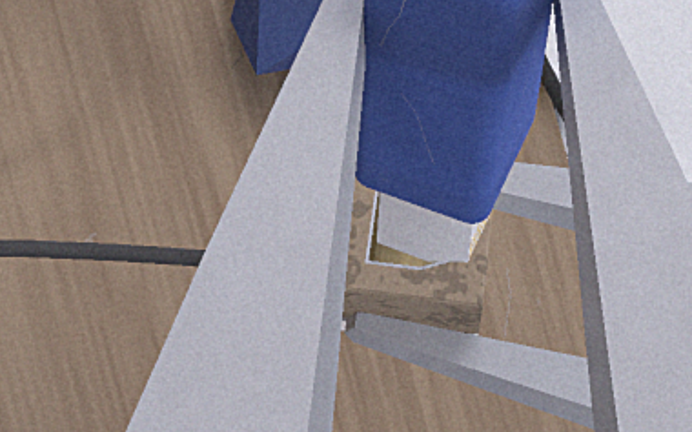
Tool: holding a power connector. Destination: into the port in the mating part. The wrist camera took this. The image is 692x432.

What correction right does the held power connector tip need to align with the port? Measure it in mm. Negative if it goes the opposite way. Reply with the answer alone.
-3
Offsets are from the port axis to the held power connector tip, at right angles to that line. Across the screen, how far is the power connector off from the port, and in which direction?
3 mm to the right
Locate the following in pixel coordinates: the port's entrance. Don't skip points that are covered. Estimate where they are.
(417, 219)
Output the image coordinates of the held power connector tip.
(437, 221)
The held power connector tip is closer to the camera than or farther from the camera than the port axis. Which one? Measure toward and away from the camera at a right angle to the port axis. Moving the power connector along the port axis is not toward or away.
Closer
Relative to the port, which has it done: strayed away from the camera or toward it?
toward
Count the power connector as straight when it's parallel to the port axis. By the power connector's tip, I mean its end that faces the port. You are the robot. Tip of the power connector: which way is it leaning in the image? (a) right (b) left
b
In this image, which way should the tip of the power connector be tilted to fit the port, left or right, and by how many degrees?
Right, 3 degrees
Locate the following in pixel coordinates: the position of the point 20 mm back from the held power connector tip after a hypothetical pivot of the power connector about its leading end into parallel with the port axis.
(440, 164)
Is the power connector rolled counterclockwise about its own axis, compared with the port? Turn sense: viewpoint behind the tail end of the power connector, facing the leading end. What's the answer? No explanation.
No
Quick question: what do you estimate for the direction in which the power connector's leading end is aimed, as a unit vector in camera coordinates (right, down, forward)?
[-0.07, 0.73, 0.68]
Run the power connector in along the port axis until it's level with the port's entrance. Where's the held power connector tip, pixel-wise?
(434, 280)
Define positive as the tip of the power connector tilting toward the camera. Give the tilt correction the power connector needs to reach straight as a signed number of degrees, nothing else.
-20
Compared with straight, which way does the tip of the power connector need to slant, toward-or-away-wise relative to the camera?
Away from the camera
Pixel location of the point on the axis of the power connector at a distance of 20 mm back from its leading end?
(450, 111)
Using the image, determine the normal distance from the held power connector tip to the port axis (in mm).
9
